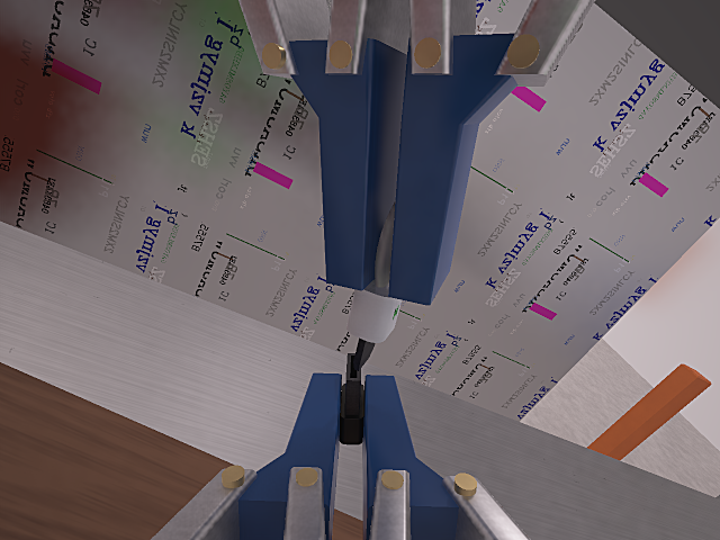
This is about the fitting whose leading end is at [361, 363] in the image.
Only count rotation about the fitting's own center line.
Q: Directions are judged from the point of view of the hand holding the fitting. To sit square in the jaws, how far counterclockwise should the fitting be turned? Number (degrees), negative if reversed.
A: 0
